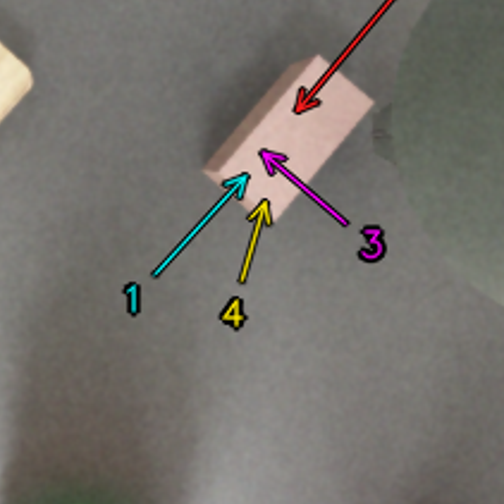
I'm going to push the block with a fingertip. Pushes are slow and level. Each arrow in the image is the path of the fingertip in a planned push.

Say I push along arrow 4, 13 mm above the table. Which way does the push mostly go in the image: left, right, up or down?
up

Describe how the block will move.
It slides along with almost no turn.
